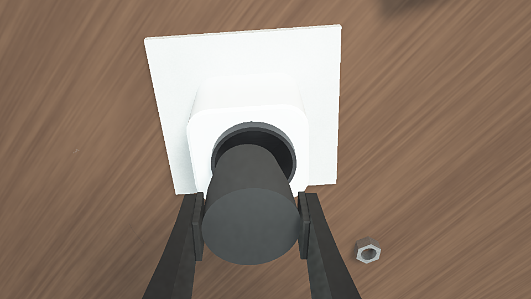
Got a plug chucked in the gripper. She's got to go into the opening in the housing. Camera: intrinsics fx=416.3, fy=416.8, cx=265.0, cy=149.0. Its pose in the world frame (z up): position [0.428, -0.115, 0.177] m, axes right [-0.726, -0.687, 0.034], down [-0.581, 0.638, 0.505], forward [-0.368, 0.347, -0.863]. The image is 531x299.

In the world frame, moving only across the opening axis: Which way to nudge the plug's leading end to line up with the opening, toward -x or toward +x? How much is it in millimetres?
-x, 1.8 mm

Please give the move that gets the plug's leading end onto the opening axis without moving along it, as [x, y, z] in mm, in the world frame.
[-1.8, -1.8, 0.0]

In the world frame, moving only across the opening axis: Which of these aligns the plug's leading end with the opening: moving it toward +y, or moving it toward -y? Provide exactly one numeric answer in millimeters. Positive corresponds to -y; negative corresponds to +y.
+1.8

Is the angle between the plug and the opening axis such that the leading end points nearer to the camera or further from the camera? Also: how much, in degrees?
0°

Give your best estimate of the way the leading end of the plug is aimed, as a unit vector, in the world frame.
[0.03, 0.04, -1.00]
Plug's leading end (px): (247, 171)
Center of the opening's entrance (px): (253, 165)
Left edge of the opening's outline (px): (214, 165)
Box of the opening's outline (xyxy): [214, 130, 292, 196]
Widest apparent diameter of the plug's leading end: 62 px
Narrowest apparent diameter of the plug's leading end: 52 px
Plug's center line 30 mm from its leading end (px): (251, 224)
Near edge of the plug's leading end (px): (246, 144)
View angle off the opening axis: 33°
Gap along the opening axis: 3.8 mm
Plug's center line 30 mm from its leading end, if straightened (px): (246, 224)
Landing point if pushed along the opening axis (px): (247, 165)
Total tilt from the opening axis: 3°
